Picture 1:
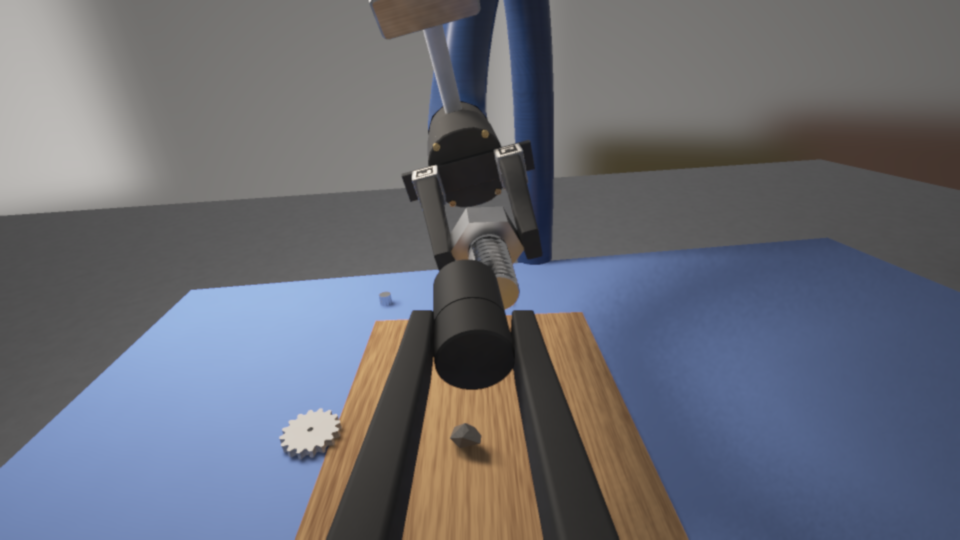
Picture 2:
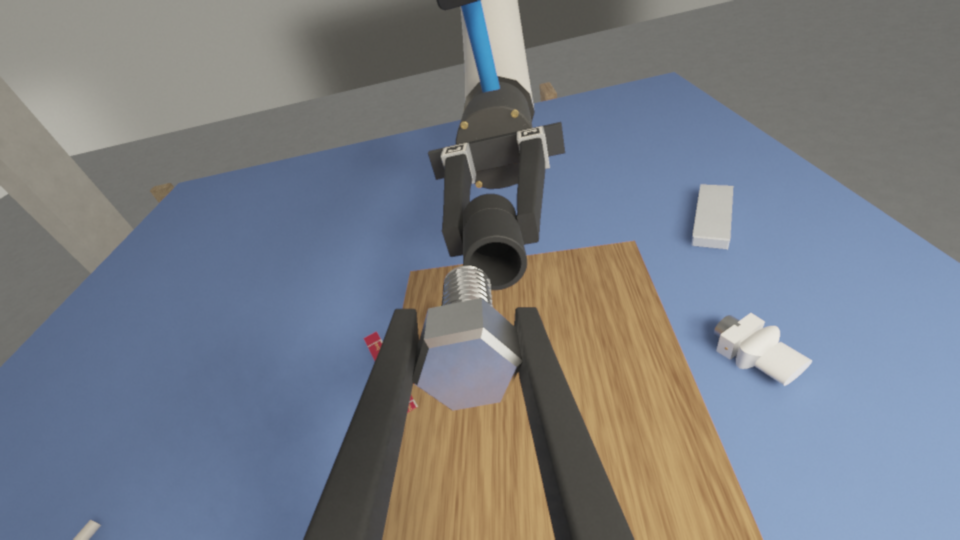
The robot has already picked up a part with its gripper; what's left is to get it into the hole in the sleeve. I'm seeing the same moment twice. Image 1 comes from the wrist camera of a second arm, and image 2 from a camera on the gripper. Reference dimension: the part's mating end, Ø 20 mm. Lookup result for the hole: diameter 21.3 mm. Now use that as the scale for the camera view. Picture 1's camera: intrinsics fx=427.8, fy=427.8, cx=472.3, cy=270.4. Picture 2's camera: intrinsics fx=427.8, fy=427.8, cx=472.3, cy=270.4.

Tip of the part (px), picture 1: (497, 294)
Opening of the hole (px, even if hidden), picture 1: (465, 286)
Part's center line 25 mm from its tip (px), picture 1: (490, 261)
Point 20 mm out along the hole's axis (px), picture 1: (462, 261)
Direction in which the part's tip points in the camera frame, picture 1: [0.09, 0.57, -0.82]
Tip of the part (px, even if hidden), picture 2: (466, 285)
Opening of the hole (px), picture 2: (495, 264)
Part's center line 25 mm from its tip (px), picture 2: (466, 322)
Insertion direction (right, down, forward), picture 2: [-0.02, -0.54, 0.84]
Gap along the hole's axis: 1.4 mm
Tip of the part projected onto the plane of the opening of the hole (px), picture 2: (466, 283)
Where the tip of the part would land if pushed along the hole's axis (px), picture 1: (497, 296)

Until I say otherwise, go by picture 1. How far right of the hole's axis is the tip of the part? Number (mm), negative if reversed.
12.2

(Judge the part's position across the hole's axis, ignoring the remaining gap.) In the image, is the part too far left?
No

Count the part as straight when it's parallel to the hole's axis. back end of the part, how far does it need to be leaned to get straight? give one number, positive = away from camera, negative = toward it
+2°

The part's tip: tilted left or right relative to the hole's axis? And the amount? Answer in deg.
0 deg

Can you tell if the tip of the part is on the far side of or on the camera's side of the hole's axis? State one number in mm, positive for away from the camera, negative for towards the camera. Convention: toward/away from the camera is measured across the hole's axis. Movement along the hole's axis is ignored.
8.0

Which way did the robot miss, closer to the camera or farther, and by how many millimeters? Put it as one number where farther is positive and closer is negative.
+8.0 mm

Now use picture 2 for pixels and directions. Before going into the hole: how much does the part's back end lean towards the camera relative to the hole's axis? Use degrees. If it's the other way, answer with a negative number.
2

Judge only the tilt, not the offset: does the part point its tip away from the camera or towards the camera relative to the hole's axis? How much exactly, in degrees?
2 deg away
